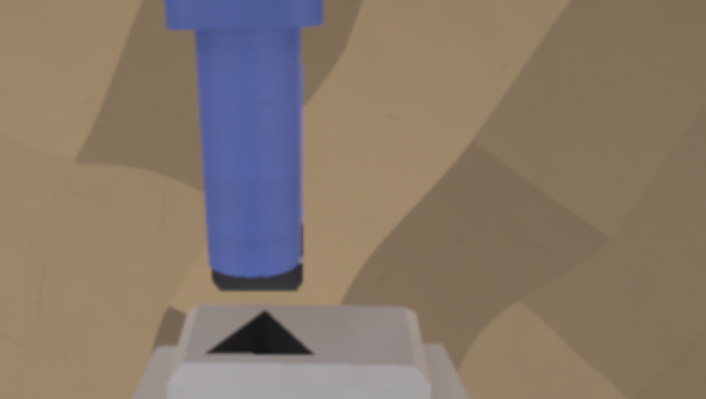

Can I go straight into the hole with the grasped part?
Yes. It's lined up and straight, so slide it straight in.
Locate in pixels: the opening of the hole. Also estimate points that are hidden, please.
[261, 338]
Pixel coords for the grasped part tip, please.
[259, 281]
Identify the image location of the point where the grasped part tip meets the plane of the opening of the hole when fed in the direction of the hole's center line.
[261, 338]
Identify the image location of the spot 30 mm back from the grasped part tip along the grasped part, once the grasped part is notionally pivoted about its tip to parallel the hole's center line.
[253, 57]
